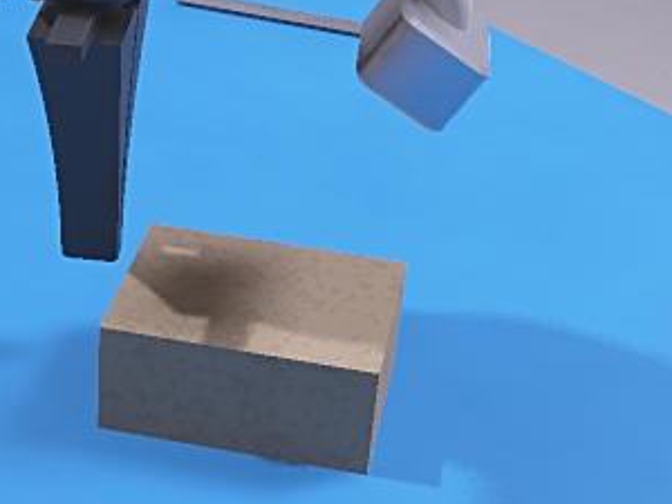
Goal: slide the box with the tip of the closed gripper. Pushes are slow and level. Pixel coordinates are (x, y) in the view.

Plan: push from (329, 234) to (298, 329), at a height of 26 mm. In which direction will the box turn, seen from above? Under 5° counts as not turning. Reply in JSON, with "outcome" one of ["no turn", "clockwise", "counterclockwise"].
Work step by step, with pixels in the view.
In the view, it goes mostly down.
The center of mass is at (254, 344). Projected to the push's height, it's at (256, 319).
The push's line passes right of the center of mass.
Pushing down, right of the center of mass, turns it clockwise.
Answer: {"outcome": "clockwise"}
